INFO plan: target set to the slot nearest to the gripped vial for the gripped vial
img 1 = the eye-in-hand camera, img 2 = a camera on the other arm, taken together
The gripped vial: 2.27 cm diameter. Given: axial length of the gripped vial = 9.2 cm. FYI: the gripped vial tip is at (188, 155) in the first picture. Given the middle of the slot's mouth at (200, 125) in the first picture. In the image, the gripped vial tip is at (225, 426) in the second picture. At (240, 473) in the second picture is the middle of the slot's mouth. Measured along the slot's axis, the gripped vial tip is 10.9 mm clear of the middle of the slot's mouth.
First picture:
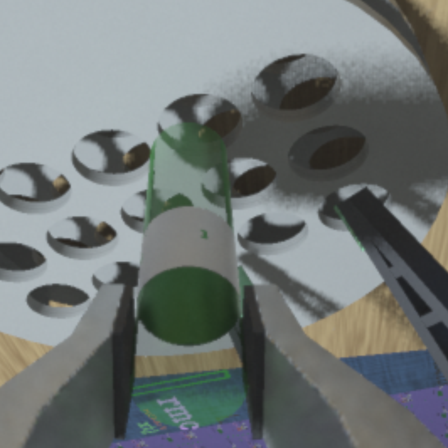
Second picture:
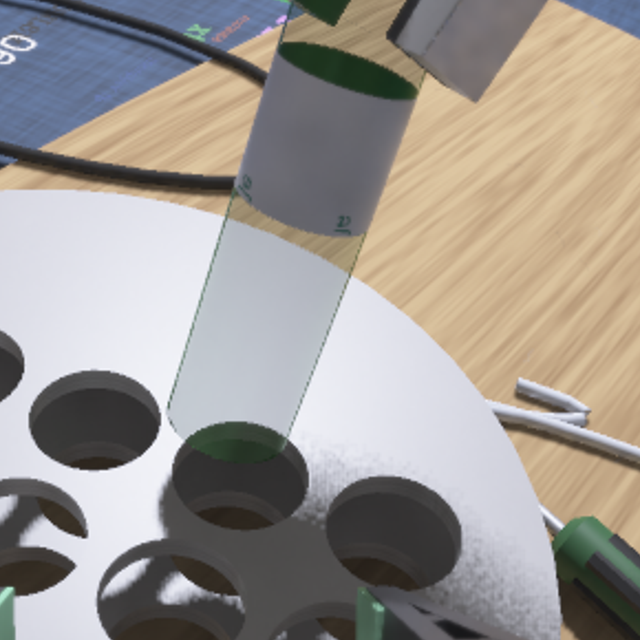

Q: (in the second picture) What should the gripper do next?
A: Tilt the gripped vial's back end 10° left and 14° closer to the camera, pivoting on its tip. Move the gripped vial 3.8 mm right and 1.7 mm closer to the camera. Then guide it straight in.
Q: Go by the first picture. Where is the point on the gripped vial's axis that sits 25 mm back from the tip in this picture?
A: (188, 199)
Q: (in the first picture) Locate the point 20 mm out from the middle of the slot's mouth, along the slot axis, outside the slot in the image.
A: (203, 174)
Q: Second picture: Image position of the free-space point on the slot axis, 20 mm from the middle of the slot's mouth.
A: (250, 403)
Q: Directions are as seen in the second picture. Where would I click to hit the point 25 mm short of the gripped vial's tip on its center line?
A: (265, 312)
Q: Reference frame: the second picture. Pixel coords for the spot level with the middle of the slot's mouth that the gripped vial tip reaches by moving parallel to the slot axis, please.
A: (221, 464)
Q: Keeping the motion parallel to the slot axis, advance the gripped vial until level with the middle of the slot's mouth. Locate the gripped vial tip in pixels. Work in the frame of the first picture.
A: (187, 129)
